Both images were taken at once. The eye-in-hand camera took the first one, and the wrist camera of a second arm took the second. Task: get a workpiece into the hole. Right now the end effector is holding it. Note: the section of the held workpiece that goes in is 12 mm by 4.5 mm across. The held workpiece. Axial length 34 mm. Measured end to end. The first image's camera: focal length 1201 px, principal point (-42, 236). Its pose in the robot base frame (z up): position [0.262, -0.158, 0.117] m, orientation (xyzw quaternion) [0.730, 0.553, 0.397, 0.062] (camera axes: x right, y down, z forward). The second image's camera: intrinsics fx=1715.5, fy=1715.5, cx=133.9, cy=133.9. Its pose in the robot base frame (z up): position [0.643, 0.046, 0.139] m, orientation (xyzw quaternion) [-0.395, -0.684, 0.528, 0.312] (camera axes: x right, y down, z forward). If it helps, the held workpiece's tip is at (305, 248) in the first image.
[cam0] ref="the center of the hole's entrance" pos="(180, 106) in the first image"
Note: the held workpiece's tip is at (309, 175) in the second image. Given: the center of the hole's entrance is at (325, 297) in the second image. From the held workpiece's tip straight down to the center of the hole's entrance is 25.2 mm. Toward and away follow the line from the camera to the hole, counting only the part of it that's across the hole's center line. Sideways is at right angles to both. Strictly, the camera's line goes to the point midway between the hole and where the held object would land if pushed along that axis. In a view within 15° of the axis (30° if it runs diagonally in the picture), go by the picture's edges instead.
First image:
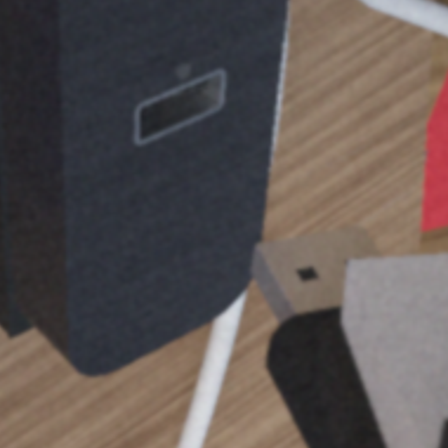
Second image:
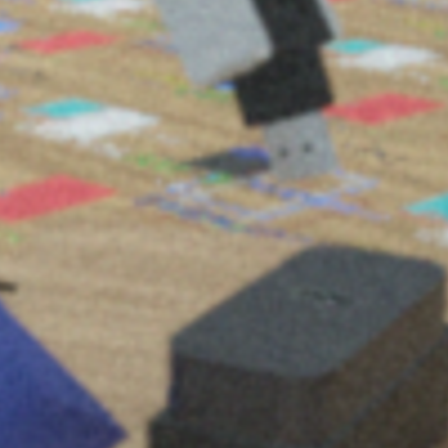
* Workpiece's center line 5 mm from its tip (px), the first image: (325, 280)
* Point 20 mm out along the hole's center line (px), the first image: (297, 190)
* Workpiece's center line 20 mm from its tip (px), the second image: (278, 77)
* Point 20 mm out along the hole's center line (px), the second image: (329, 200)
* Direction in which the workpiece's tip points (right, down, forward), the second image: [0.31, 0.94, 0.12]
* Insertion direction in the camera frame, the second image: [-0.01, 0.97, 0.25]
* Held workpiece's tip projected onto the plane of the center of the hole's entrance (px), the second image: (304, 298)
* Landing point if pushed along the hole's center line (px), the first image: (157, 136)
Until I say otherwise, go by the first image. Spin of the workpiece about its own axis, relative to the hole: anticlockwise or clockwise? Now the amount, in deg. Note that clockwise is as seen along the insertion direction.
Clockwise, 1.3 degrees
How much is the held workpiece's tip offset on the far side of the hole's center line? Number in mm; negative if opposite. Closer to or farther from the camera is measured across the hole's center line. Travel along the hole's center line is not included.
-0.1
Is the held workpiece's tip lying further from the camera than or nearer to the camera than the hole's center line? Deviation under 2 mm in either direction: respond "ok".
ok
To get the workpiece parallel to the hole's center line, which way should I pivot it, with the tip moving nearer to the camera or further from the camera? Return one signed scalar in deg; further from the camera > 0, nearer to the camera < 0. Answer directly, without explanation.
-11.0
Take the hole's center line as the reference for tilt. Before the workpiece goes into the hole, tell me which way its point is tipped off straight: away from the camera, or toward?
Away
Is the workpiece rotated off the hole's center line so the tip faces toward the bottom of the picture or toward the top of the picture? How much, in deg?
Up, 16.3 degrees
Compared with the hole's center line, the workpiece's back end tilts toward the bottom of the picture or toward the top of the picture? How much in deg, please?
Down, 16.3 degrees
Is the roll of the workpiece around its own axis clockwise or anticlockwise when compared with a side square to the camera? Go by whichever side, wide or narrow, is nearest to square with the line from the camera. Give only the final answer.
Clockwise
